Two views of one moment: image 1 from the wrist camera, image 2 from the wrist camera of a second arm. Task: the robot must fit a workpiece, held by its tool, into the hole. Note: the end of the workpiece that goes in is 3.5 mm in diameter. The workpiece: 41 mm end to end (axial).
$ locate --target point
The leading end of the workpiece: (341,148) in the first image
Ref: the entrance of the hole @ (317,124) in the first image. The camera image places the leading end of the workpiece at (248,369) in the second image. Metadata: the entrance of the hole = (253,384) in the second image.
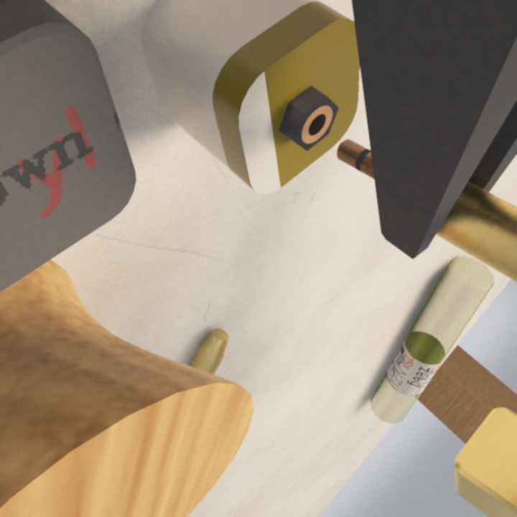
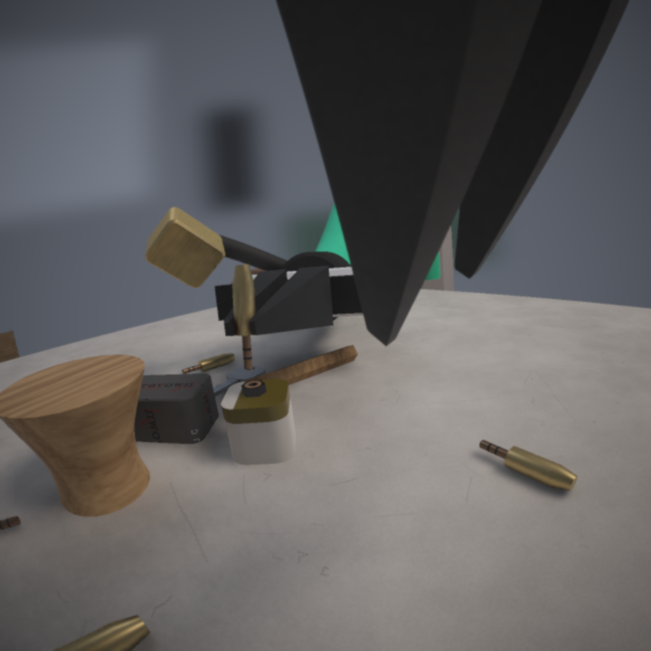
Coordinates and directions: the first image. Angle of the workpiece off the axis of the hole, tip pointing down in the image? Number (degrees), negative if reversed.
6

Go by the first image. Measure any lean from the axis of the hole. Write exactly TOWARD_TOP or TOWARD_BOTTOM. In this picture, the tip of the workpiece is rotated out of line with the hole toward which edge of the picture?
TOWARD_BOTTOM

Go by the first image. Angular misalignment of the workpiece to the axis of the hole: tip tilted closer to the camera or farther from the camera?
Farther

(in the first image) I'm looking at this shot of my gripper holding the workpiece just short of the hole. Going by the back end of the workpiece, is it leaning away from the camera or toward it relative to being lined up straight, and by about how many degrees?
Toward the camera, 4°

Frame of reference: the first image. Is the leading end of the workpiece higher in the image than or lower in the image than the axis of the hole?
Lower

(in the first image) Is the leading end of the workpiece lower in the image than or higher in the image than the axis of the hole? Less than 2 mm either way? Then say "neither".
neither

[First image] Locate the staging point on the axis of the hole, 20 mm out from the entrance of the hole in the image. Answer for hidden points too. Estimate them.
(412,194)

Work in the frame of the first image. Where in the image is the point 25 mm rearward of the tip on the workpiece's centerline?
(483,225)

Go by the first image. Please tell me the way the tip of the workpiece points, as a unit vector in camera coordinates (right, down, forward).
[-0.68, -0.51, 0.52]

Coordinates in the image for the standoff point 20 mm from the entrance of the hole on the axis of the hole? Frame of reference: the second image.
(245,336)

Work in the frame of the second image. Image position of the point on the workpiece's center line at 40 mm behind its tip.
(242,266)

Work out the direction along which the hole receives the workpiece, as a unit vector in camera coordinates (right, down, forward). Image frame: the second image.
[0.09, 0.97, 0.23]

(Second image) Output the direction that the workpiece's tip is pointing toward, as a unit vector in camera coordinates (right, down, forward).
[0.03, 0.99, 0.11]

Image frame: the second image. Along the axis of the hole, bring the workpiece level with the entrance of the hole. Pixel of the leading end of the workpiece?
(251,384)

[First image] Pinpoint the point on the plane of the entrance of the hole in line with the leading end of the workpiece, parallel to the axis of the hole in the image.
(312,126)
